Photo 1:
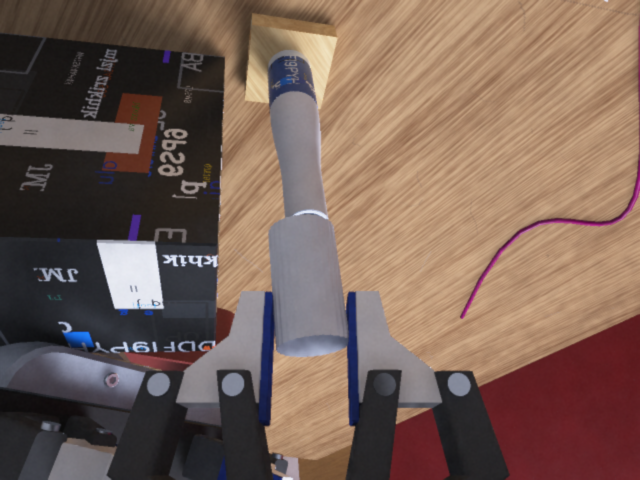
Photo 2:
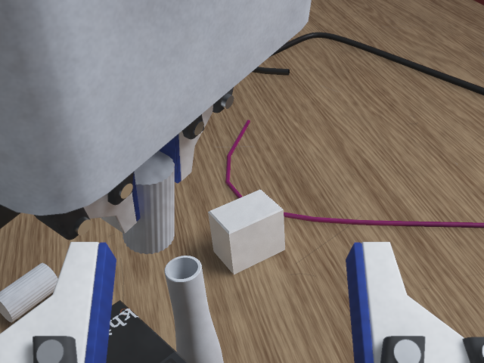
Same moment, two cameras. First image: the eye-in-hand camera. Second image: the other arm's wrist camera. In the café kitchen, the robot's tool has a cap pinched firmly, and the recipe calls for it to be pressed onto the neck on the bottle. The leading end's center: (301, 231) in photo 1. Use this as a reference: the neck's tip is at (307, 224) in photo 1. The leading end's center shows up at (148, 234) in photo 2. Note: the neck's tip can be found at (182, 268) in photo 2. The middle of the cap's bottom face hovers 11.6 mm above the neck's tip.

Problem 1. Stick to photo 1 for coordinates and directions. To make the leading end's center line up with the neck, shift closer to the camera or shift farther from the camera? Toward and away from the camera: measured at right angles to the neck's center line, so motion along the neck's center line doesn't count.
farther
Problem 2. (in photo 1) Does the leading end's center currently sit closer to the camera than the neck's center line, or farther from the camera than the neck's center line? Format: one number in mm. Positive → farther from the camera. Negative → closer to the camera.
-11
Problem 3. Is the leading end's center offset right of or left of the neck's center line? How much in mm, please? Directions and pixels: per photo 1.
left, 2 mm
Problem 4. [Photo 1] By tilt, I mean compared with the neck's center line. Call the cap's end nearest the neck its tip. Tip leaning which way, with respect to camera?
Toward the camera.
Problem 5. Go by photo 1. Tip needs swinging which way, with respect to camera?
Away from the camera.
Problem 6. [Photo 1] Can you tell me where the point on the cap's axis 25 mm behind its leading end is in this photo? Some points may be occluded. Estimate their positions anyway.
(311, 325)
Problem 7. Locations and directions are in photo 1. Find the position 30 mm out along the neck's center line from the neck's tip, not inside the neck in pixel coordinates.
(317, 315)
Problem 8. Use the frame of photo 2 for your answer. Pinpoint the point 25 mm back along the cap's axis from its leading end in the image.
(146, 178)
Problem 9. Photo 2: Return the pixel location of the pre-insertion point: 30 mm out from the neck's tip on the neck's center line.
(169, 197)
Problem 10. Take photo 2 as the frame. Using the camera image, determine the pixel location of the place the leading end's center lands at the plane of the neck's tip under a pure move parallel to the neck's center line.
(154, 260)
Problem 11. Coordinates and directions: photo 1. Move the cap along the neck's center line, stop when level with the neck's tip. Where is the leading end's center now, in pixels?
(297, 199)
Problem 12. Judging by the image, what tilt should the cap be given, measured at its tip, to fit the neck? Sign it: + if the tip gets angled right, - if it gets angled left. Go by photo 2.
7°
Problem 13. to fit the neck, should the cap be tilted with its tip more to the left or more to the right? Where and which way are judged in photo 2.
right
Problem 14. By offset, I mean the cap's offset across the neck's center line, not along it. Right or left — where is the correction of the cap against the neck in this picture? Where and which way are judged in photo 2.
Right
